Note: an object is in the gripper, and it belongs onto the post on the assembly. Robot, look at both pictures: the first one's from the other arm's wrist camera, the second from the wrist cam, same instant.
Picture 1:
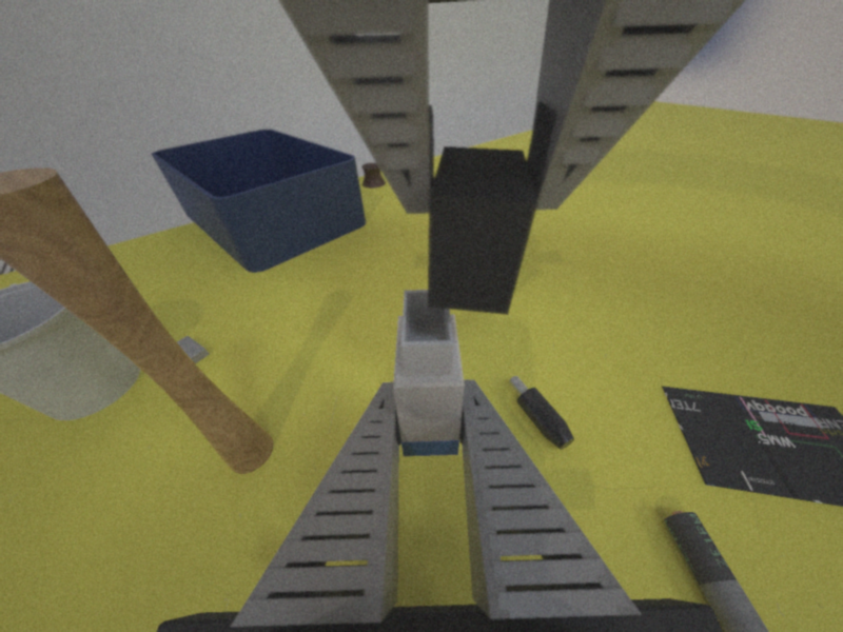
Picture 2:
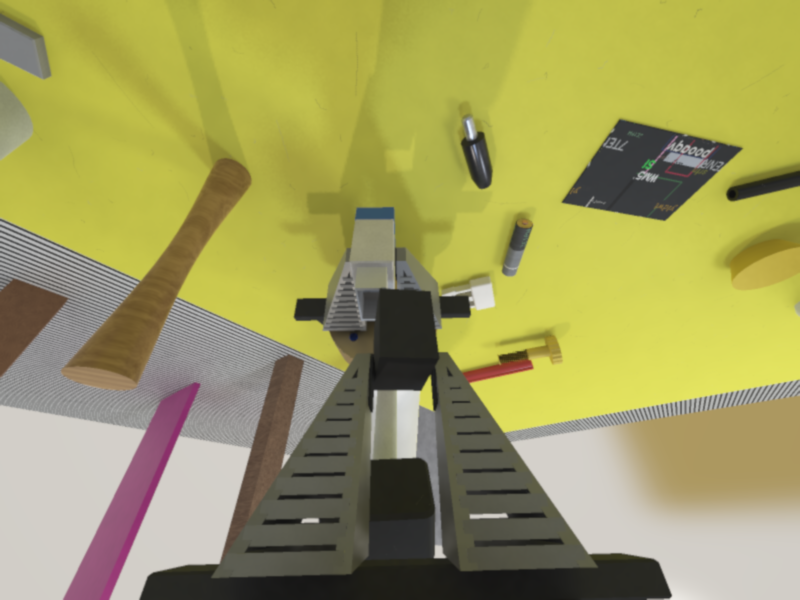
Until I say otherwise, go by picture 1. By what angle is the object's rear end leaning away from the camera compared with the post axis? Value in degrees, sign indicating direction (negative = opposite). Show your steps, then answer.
Leading end at [469, 275]
20 mm back along its center line: [480, 192]
If it were straight, that would be at [476, 190]
The difference has a component of 1.8 px towards the camera
At about 1.87 px/mm, that's 1.8 / 1.87 = 1.0 mm
Its rear end leans asin(1.0 / 20) = 3° that way, so its leading end points away from the camera
Answer: -3
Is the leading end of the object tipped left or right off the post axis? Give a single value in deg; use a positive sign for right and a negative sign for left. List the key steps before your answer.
Leading end at [469, 275]
20 mm back along its center line: [480, 192]
If it were straight, that would be at [476, 190]
The difference has a component of 3.5 px right
At about 5.18 px/mm, that's 3.5 / 5.18 = 0.7 mm
Its rear end leans asin(0.7 / 20) = 2° that way, so its leading end points left
Answer: -2
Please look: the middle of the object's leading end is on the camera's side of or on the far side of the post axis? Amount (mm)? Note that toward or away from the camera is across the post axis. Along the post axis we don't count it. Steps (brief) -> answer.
Picture 1: leading end at [469, 275], post at [426, 314]
Picture 2: leading end at [399, 311], post at [372, 305]
Let g be the gap along the axis, d the offset away from picture 1's camera, and s the offset to the right in picture 1
s ≈ 10.0 mm
In picture 1 it looks 9.0 mm out along the axis: 0.75 g + 0.66 d - 0.06 s = 9.0
In picture 2 it looks 1.6 mm out along the axis: 0.78 g - 0.62 d - 0.02 s = 1.6
Solving: g = 7.3 mm, d = 6.3 mm
Answer: 6.3 mm to the far side
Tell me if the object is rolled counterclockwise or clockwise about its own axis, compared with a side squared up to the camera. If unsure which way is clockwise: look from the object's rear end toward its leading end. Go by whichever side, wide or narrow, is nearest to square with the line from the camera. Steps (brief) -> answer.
Across its leading end, its midline runs from [434, 272] to [504, 278]
Square to the camera, that would run from [434, 271] to [504, 279]
So it's rolled about 2° counterclockwise
Answer: counterclockwise
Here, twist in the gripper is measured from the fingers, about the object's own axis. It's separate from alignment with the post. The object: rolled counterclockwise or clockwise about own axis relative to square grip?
clockwise
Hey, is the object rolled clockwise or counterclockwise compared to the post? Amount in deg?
9 deg clockwise
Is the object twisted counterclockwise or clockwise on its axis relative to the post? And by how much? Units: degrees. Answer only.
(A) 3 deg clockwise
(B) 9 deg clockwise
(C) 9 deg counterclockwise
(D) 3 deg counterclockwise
B
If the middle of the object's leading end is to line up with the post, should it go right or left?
left
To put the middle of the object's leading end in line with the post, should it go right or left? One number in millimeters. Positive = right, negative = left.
-10.0
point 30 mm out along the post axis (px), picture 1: [422, 187]
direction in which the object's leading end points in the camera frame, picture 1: [-0.01, 0.72, 0.70]
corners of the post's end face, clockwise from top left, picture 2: [354, 288], [386, 287], [388, 320], [361, 320]
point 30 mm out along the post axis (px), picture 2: [368, 378]
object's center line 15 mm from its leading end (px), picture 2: [401, 349]
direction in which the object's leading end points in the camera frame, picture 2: [-0.05, -0.80, 0.60]
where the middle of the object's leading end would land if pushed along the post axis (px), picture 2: [399, 295]
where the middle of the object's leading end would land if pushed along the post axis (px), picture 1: [467, 299]
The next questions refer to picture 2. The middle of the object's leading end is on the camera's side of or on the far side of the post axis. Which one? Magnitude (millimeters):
6.1 mm to the camera's side
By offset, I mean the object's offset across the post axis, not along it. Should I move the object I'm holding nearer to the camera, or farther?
I should move it farther.
